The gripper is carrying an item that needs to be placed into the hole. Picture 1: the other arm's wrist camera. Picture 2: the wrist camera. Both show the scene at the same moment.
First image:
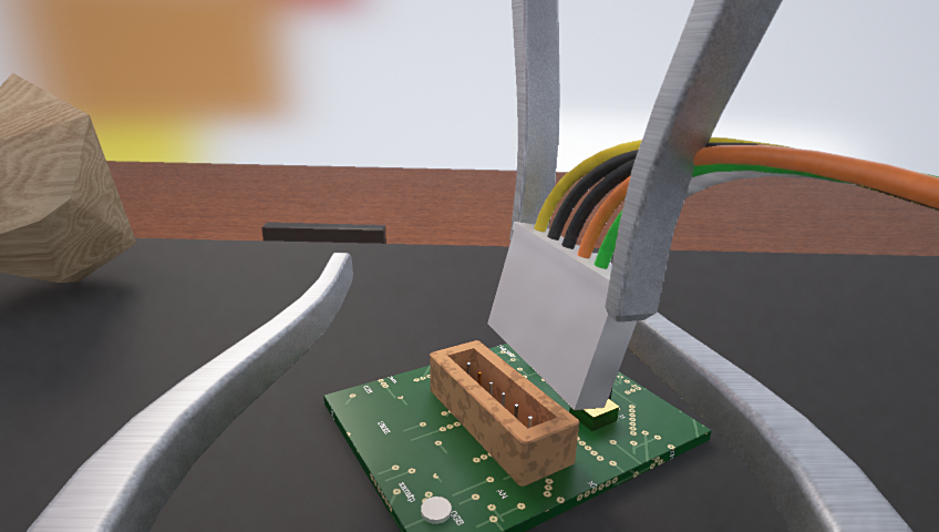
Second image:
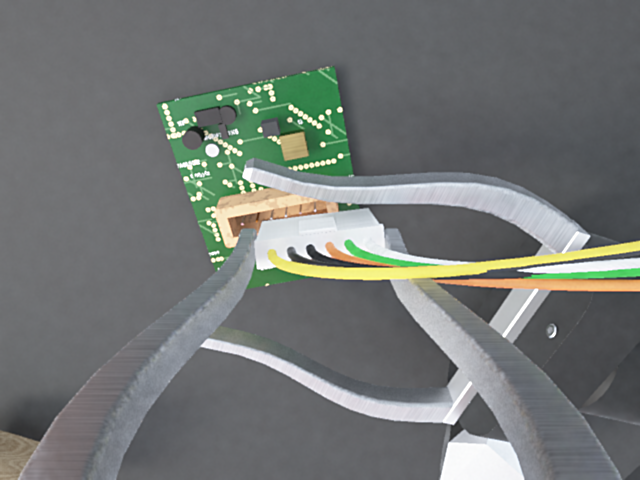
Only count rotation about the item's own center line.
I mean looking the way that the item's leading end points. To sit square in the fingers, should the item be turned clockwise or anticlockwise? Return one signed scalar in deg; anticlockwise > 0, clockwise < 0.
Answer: -6.8

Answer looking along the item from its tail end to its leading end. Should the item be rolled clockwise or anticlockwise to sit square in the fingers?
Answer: clockwise

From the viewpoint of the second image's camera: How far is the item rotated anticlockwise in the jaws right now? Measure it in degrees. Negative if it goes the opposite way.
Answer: 6.8

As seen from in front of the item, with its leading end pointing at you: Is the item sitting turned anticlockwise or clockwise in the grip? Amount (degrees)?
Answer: clockwise, 6.8 degrees

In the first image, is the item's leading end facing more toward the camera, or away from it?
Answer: away
